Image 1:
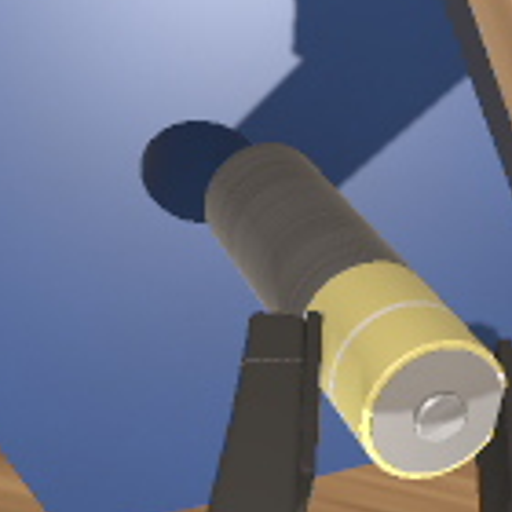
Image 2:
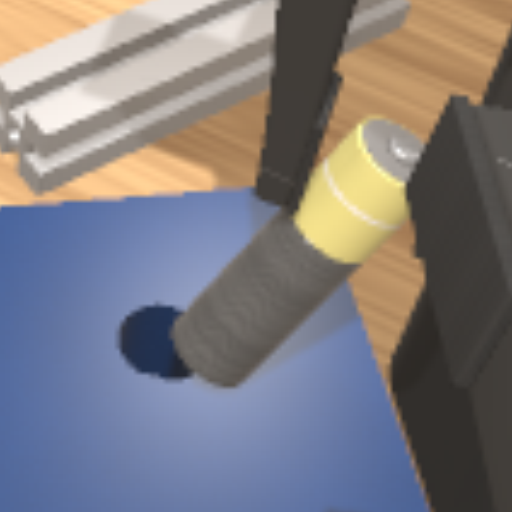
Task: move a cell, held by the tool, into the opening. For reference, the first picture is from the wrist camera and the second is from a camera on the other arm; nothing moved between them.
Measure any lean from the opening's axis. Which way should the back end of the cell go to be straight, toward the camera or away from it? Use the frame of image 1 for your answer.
Away from the camera, by 15°.
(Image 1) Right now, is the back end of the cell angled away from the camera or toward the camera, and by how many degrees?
Toward the camera, 15 degrees
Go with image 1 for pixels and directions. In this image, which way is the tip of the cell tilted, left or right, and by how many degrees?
Left, 20 degrees
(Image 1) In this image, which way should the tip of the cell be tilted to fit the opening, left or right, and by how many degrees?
Right, 20 degrees
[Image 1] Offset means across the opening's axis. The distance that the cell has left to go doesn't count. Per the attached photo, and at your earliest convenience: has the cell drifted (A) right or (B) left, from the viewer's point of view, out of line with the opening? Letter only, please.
A
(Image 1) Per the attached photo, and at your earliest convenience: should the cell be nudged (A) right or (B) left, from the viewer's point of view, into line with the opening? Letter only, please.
B
